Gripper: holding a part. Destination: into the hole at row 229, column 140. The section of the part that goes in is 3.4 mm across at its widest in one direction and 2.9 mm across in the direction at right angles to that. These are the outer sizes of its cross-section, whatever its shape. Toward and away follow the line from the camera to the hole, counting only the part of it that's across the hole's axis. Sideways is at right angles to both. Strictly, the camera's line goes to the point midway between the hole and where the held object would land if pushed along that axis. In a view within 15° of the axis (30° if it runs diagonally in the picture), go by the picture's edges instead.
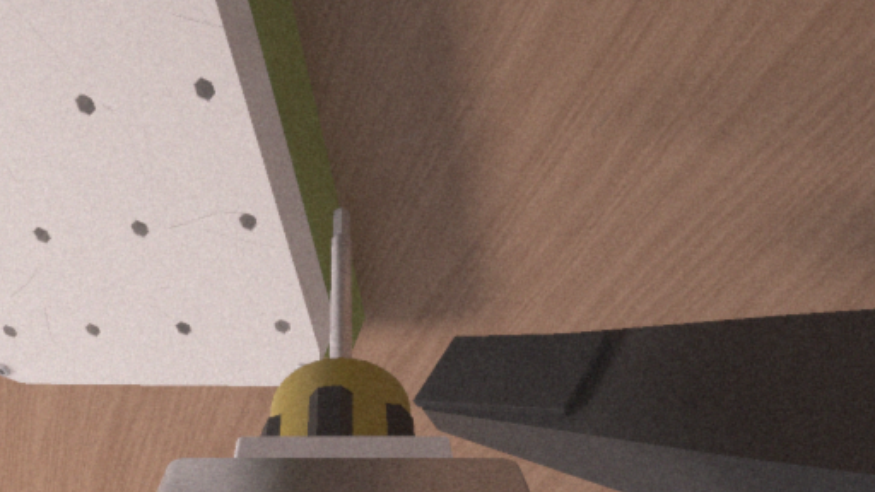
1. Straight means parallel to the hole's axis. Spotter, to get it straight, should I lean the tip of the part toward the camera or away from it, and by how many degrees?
Toward the camera, 12°
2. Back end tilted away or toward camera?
toward
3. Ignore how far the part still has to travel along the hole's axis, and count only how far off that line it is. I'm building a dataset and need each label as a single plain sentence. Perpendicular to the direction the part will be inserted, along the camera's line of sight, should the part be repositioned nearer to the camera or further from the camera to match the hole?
It should be repositioned further from the camera.
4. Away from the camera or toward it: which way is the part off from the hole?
toward
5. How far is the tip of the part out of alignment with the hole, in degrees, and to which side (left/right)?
10 degrees, left
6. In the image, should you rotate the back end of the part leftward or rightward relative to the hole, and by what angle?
Leftward, 10°
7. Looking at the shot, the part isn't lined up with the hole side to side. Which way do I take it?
Left
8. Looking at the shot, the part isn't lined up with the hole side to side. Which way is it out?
Right
